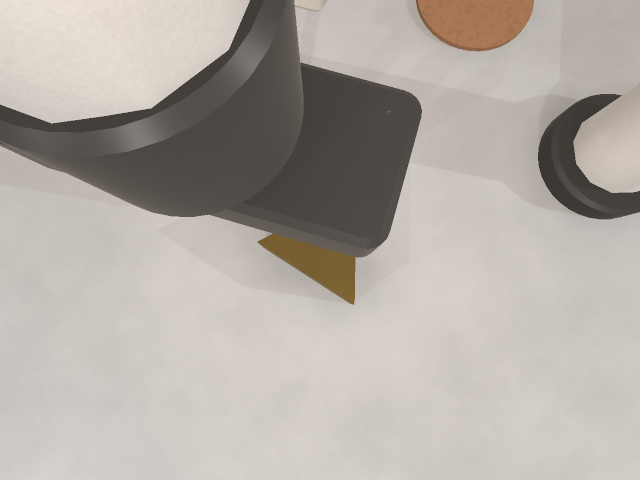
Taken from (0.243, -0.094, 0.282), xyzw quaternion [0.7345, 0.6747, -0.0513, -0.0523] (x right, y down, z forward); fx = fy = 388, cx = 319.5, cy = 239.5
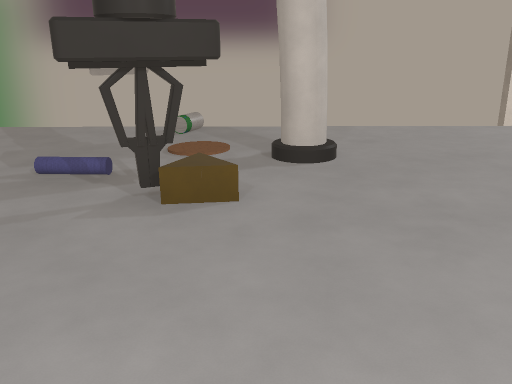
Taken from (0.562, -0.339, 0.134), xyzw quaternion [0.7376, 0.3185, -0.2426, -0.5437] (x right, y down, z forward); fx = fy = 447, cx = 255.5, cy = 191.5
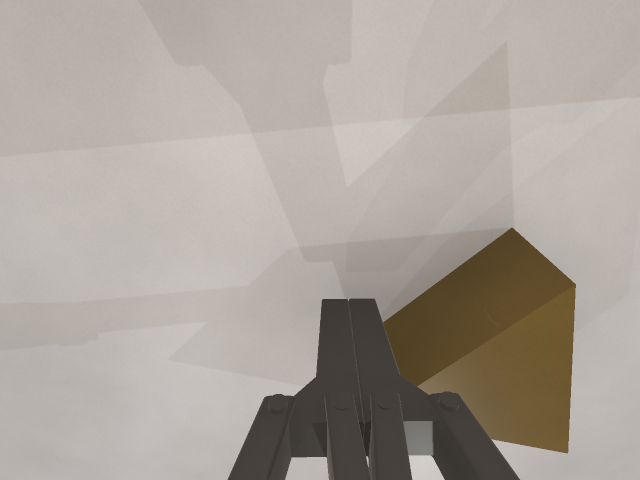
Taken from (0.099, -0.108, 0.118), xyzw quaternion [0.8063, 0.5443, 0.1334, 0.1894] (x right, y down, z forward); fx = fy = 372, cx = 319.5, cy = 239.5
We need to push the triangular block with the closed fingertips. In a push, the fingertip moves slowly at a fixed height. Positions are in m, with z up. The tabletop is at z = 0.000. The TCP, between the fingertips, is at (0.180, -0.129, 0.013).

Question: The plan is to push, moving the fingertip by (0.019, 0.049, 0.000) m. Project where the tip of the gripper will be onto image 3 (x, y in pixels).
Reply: (496, 312)

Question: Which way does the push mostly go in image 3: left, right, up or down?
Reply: right

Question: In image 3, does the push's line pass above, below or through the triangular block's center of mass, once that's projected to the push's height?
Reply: Above it

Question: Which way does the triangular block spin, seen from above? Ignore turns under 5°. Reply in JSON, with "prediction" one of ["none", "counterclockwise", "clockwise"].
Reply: {"prediction": "clockwise"}

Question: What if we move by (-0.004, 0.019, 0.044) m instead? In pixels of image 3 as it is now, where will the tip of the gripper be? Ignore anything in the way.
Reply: (434, 391)
